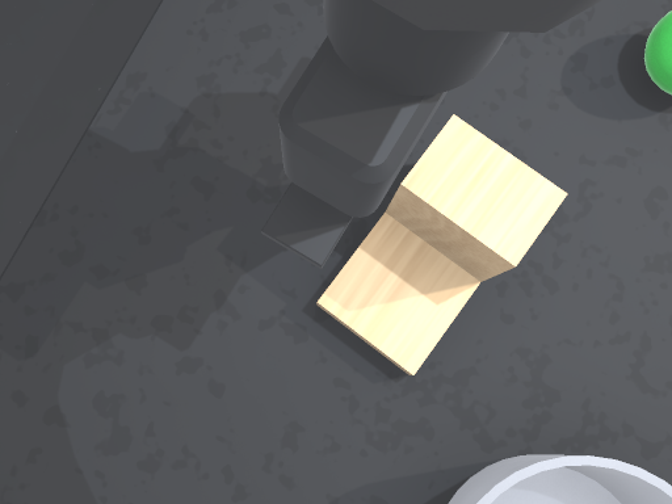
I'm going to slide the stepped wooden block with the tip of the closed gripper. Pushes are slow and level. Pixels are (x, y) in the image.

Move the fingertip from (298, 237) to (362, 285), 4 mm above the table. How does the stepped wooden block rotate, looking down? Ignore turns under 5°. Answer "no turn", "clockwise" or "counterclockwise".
counterclockwise
